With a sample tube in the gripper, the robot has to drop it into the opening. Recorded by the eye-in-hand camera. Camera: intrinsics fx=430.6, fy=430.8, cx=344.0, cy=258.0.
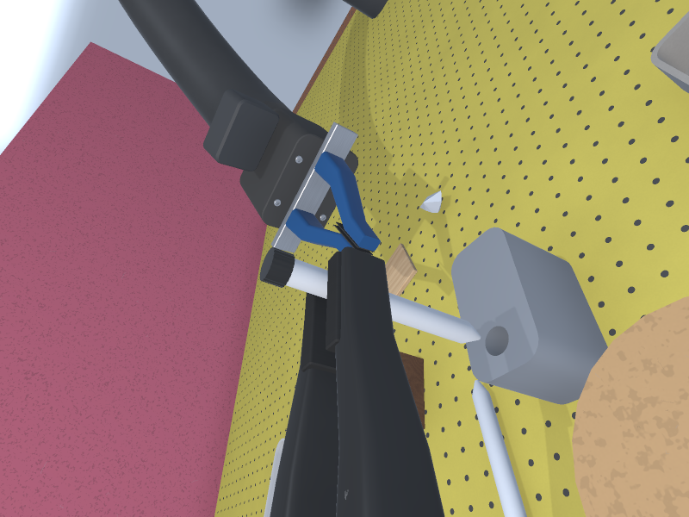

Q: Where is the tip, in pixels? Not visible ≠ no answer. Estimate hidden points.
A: (478, 337)

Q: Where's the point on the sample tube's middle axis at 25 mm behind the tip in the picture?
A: (430, 320)

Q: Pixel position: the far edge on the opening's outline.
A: (486, 337)

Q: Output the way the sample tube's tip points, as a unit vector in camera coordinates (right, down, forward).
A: [0.86, 0.33, 0.39]

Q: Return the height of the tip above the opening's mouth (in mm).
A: 10

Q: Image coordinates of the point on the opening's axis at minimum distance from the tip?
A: (478, 334)

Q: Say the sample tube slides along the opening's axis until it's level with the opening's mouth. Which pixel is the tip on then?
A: (496, 343)

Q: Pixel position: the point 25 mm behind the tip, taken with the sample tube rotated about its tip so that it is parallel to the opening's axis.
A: (429, 320)

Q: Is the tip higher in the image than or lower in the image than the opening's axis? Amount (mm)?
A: 1 mm lower

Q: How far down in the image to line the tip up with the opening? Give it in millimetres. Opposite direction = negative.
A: -1

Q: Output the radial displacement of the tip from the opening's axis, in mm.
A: 1
